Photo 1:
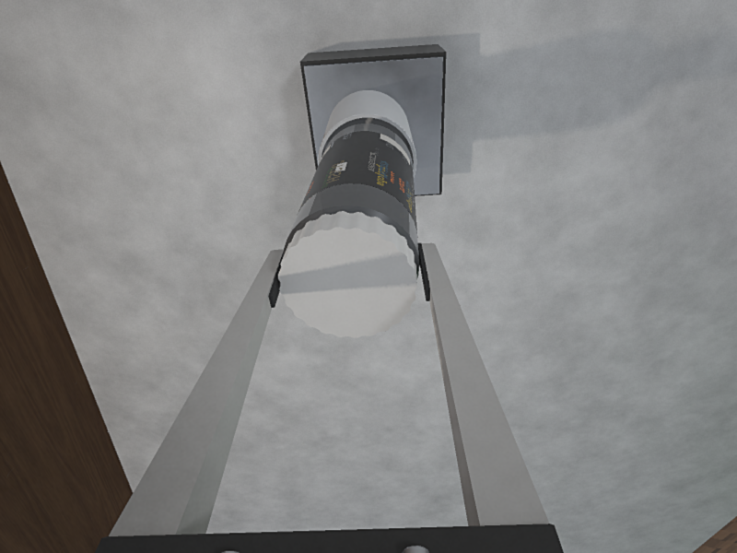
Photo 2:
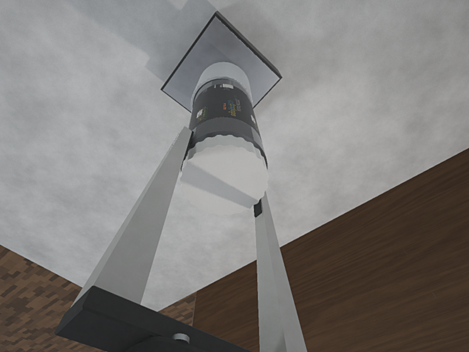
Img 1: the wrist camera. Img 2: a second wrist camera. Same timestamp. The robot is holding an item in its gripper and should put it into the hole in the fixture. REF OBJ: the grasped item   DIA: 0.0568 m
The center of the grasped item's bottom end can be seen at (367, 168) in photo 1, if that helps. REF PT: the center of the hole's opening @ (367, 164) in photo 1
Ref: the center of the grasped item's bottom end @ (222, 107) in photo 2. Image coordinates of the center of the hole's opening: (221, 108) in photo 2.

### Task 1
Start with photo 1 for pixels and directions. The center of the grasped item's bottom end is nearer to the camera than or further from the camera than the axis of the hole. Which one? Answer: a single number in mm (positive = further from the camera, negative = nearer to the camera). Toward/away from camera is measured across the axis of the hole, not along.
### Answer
2
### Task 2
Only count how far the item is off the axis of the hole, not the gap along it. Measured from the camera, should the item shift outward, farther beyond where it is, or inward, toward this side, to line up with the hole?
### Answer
Inward
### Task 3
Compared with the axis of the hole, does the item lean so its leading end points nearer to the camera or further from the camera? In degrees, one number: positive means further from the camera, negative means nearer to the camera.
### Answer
-1
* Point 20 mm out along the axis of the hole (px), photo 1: (367, 176)
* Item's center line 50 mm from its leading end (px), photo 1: (361, 203)
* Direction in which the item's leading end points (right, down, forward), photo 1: [0.05, -0.57, 0.82]
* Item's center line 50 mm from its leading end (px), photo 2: (223, 130)
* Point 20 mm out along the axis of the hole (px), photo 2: (221, 115)
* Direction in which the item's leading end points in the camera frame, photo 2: [-0.06, -0.56, 0.82]
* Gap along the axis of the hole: 2 mm
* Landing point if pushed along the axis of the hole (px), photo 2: (222, 107)
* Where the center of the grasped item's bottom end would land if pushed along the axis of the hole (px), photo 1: (367, 167)
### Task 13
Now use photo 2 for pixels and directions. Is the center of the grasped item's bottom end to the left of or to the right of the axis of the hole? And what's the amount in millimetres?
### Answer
Right, 1 mm
